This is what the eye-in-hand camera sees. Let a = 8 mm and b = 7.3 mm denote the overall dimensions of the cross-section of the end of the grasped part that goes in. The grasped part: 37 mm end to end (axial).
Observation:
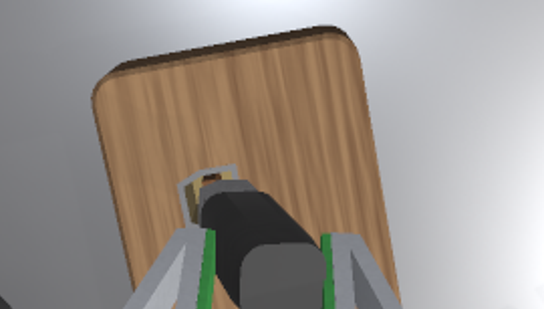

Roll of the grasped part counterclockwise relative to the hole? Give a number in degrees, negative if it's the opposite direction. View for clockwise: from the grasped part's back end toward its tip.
-12.4
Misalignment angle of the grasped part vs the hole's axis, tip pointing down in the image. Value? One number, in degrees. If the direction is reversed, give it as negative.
0.7
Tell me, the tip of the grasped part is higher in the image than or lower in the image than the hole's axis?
higher
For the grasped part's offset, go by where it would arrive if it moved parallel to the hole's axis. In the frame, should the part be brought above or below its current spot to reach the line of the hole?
Below
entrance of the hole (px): (211, 200)
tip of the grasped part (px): (222, 205)
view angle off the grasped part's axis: 17.8°
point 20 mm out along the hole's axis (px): (202, 236)
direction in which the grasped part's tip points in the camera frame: [-0.24, -0.19, 0.95]
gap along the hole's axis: 11.2 mm
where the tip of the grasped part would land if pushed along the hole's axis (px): (226, 187)
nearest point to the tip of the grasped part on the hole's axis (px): (207, 219)
